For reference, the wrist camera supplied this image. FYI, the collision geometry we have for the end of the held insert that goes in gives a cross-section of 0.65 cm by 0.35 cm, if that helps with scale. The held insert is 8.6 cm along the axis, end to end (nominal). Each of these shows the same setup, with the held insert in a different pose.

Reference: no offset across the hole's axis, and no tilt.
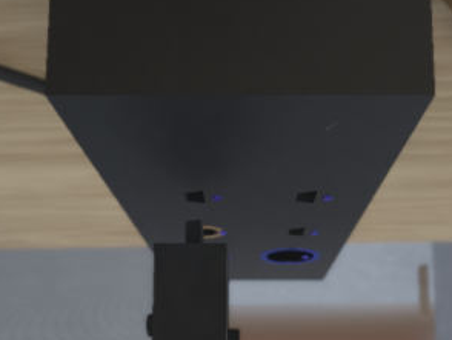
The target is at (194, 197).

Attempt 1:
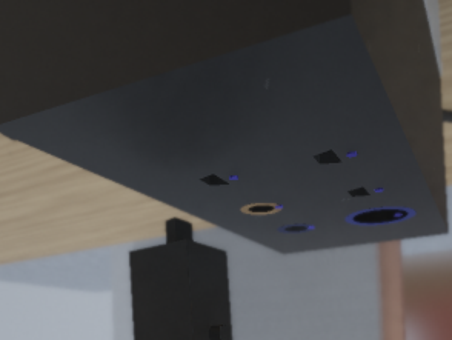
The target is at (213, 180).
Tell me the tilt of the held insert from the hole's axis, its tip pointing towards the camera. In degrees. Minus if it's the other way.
-1

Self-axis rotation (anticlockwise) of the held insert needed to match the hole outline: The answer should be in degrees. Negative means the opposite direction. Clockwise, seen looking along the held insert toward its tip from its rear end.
-3
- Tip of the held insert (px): (177, 221)
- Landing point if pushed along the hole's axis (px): (176, 187)
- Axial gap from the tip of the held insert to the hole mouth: 8 mm

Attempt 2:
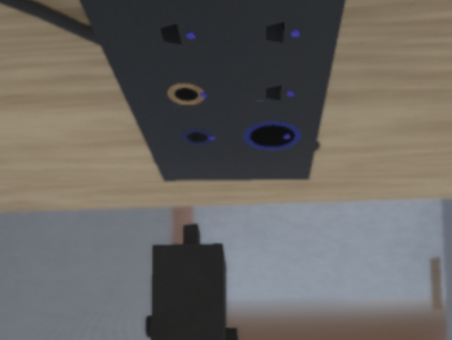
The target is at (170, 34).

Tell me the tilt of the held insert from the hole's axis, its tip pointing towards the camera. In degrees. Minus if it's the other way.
-4

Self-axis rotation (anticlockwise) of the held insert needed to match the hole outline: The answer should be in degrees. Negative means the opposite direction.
1
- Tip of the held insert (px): (191, 228)
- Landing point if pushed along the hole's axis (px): (194, 36)
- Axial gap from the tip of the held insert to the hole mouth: 48 mm

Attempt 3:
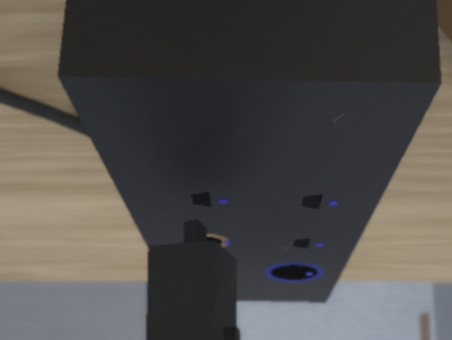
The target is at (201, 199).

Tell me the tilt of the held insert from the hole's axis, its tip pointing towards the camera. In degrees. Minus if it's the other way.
5

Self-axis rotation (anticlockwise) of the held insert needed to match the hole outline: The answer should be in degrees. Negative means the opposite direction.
-15
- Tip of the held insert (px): (194, 224)
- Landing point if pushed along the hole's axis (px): (195, 198)
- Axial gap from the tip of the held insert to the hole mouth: 6 mm

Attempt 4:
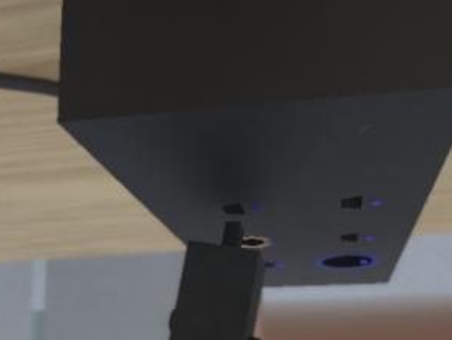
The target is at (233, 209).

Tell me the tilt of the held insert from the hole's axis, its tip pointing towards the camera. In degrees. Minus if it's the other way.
2

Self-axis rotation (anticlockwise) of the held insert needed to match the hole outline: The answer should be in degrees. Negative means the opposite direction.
3
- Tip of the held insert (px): (234, 225)
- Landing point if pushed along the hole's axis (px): (234, 213)
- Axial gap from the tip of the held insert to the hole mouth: 3 mm

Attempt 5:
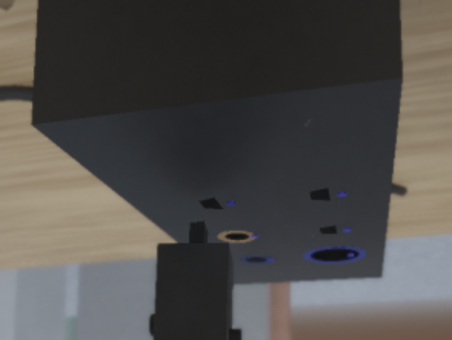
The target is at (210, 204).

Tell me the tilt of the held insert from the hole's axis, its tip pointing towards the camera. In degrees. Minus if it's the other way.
-2

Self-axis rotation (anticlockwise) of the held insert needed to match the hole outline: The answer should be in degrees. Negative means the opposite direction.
10
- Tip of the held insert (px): (198, 225)
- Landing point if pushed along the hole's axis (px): (199, 202)
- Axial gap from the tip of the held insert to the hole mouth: 5 mm

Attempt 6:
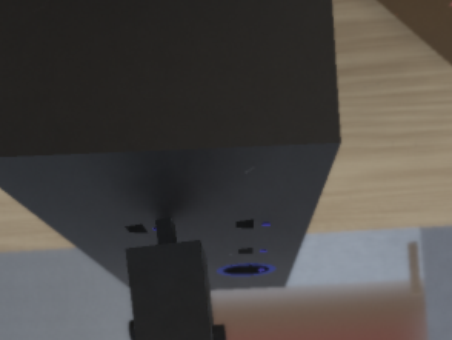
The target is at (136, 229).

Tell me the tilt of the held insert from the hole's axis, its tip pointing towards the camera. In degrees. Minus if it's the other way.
2

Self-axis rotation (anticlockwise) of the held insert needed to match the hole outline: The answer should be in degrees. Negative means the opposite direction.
0
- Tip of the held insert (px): (164, 221)
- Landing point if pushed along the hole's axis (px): (164, 217)
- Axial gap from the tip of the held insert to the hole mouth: 1 mm

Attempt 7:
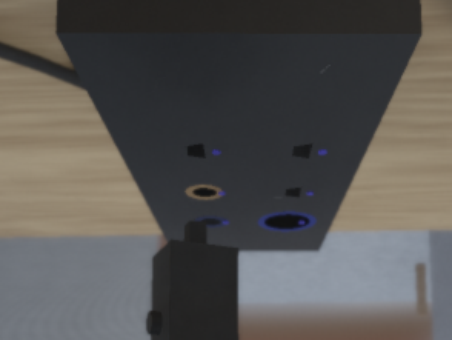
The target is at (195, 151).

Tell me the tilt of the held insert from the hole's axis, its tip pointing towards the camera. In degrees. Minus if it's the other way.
0

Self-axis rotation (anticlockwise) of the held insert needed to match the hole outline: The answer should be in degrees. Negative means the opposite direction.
24
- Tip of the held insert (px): (194, 224)
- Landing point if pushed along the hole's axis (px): (195, 143)
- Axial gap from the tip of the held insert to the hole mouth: 19 mm
